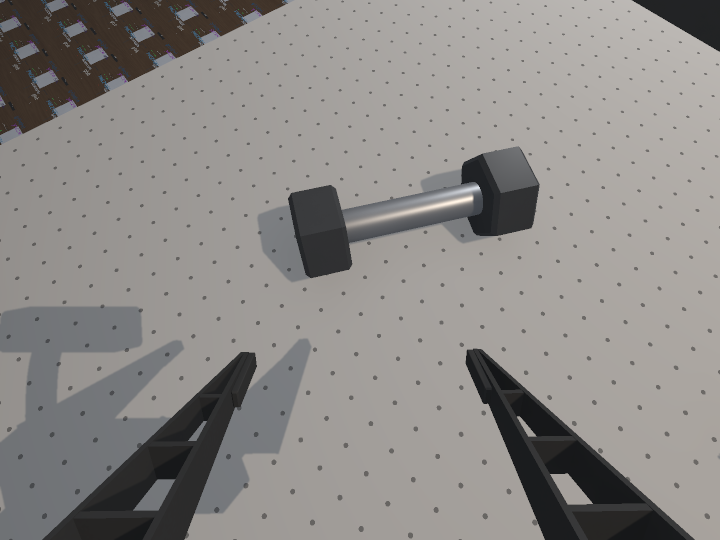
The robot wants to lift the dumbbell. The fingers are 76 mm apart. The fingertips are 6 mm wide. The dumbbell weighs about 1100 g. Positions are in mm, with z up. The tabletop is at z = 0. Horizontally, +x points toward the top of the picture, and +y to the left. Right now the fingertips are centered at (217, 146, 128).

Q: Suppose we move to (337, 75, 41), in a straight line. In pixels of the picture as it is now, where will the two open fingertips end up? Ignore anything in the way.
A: (410, 206) and (520, 205)

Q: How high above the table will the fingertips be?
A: 41 mm

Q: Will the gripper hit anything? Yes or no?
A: Yes

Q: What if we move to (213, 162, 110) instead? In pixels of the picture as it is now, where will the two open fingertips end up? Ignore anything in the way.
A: (226, 376) and (415, 374)

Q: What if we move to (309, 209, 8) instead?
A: (225, 263) and (328, 262)

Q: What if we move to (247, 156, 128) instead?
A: (238, 282) and (431, 279)

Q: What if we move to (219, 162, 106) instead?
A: (231, 364) and (413, 361)

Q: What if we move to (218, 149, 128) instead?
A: (250, 356) and (458, 353)

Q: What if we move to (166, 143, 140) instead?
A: (237, 533) and (507, 530)

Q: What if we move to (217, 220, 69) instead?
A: (140, 381) and (291, 379)

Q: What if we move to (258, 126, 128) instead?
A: (316, 256) and (504, 254)
